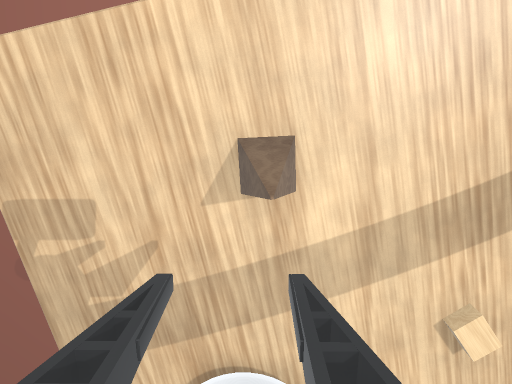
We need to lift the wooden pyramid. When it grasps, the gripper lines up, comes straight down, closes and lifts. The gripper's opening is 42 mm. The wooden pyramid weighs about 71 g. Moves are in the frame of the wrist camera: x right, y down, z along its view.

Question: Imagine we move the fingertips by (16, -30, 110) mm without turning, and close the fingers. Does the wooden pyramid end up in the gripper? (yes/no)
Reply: yes

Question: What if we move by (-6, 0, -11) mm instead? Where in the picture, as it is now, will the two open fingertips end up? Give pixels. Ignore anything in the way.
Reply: (148, 290) and (274, 291)

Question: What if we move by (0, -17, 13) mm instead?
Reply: (181, 231) and (285, 232)

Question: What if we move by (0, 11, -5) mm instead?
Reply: (169, 317) and (289, 318)

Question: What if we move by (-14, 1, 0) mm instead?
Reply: (135, 283) and (250, 284)

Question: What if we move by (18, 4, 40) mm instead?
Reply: (230, 268) and (318, 268)

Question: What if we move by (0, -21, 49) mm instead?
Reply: (196, 216) and (279, 216)

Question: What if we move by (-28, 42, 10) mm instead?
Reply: (107, 381) and (213, 381)
